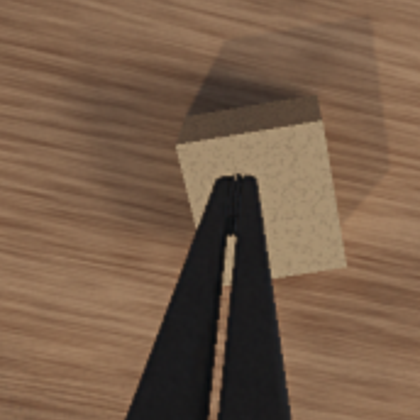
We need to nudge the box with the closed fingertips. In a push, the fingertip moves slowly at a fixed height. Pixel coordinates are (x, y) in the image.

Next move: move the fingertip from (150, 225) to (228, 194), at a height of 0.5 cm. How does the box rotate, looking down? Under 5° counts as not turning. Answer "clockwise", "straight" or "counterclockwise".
straight

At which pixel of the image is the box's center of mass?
(264, 190)

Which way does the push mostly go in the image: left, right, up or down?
right
